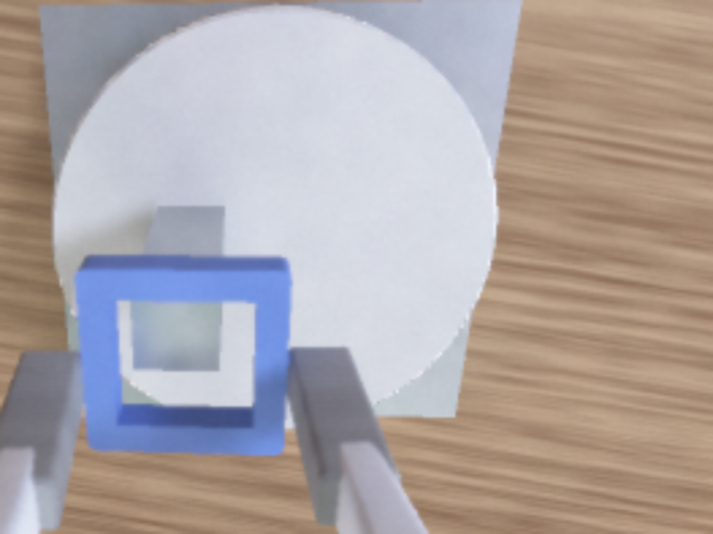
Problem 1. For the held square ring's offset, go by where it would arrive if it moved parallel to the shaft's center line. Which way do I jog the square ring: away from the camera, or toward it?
toward
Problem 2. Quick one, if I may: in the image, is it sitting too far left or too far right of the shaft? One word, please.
right
